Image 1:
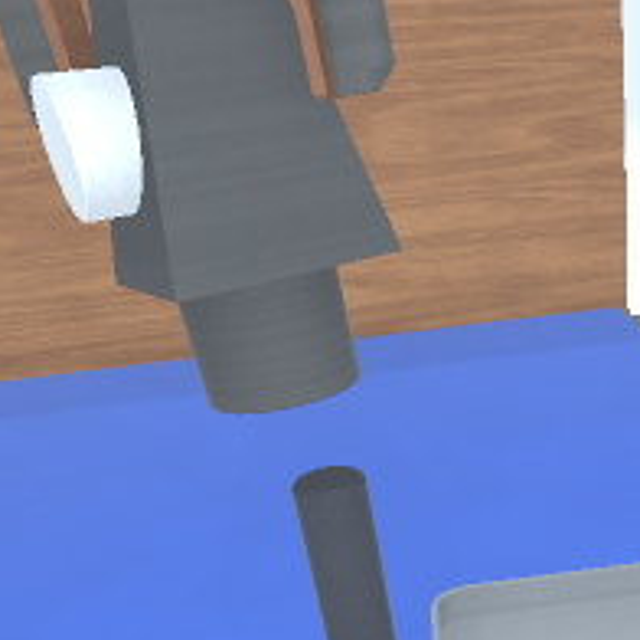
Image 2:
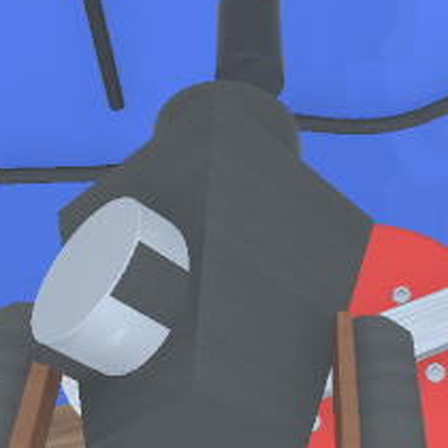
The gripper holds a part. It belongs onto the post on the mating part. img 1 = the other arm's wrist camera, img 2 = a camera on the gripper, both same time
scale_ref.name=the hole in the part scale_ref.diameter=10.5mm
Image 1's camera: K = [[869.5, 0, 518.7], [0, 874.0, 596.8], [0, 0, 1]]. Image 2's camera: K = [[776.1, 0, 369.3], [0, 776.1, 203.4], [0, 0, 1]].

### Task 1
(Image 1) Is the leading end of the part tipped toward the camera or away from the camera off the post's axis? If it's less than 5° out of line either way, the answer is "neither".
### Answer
neither
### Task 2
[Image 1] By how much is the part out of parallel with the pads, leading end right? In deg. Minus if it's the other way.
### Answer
0
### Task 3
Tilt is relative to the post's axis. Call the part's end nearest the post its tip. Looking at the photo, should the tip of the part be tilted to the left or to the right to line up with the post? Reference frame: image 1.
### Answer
To the left.
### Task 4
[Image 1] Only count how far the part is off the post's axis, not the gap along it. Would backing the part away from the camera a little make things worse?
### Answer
Yes
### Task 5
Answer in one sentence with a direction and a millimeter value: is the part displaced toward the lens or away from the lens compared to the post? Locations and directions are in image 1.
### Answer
It is displaced 0.9 mm away from the lens.
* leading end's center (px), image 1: (286, 389)
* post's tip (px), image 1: (327, 478)
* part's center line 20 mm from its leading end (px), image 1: (241, 220)
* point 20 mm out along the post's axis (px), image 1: (295, 325)
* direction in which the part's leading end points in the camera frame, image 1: [0.13, 0.86, 0.49]
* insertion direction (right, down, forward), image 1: [0.09, 0.86, 0.50]
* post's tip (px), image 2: (249, 83)
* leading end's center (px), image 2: (227, 138)
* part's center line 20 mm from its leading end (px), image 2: (217, 249)
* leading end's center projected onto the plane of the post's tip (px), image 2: (229, 84)
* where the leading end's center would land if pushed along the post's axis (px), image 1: (306, 479)
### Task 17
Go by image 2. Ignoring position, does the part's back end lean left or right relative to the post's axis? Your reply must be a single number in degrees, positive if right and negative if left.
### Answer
-2
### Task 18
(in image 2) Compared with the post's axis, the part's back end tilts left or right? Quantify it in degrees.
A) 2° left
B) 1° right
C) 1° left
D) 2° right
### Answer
A
